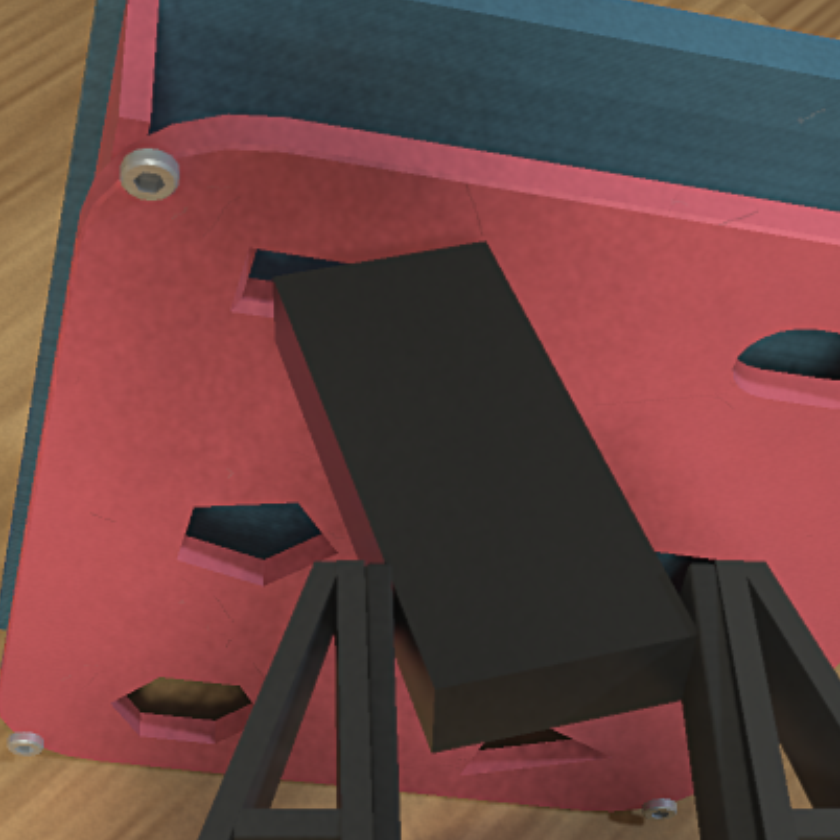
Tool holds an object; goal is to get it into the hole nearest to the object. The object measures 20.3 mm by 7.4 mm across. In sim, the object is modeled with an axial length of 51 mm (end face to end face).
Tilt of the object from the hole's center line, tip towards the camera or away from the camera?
away
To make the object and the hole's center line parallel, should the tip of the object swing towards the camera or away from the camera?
towards
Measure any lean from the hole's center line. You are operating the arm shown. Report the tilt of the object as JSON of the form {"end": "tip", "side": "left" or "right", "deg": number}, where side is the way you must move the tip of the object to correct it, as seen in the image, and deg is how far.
{"end": "tip", "side": "right", "deg": 15}
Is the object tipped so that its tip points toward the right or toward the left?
Its tip points toward the left.
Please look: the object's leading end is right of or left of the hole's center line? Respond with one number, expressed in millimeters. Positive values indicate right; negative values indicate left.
3.0
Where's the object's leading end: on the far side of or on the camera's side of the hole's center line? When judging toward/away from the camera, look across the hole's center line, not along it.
camera's side
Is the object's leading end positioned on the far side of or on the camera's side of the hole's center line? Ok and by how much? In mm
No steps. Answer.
camera's side, 14.0 mm
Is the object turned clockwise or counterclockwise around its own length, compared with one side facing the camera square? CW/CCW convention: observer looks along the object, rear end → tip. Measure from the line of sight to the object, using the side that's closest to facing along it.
clockwise
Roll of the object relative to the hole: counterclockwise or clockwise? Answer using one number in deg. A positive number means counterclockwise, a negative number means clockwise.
13
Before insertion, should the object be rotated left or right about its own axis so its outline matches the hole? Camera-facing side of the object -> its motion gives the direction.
right
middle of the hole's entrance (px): [349, 297]
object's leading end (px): [379, 291]
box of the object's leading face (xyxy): [272, 240, 486, 341]
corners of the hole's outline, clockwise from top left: [256, 255], [460, 287], [436, 336], [240, 307]
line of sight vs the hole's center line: 50°
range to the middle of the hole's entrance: 18.8 cm
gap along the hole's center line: 10.9 mm
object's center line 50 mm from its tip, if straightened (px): [387, 783]
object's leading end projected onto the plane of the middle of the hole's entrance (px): [378, 202]
